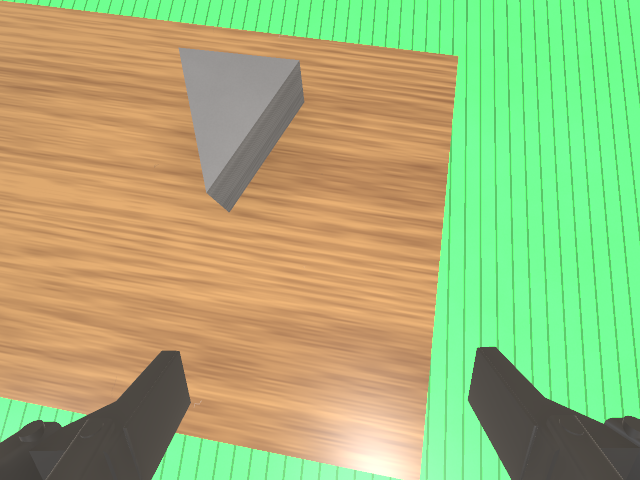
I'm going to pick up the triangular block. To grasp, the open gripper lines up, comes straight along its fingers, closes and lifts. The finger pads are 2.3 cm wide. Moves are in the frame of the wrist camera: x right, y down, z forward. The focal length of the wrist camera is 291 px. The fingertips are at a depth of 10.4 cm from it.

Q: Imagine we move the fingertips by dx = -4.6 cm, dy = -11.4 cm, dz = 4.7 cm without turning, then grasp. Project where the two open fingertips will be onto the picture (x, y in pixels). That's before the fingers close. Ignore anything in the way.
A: (138, 116) and (333, 110)

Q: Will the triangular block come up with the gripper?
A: Yes

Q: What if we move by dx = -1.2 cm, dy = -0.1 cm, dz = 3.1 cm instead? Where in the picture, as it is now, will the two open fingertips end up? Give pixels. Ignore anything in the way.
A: (190, 344) and (409, 341)
